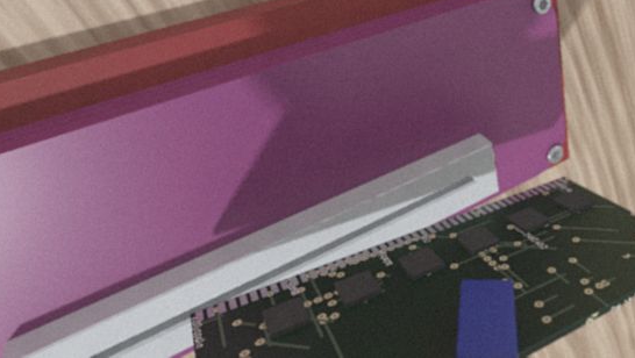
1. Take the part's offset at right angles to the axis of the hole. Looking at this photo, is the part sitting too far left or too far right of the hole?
It's sitting too far right.
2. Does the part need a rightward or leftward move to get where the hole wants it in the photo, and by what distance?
Leftward, 23 mm
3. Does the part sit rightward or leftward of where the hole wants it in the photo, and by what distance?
Rightward, 23 mm
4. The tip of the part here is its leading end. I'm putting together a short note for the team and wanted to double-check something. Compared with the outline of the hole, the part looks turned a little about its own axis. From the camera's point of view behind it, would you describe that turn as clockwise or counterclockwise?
Clockwise
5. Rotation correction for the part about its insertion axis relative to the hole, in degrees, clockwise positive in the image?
-8
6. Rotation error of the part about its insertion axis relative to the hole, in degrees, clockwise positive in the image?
+8
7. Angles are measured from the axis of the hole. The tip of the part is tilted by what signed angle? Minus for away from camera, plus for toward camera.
-8°
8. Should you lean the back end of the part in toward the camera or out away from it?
away
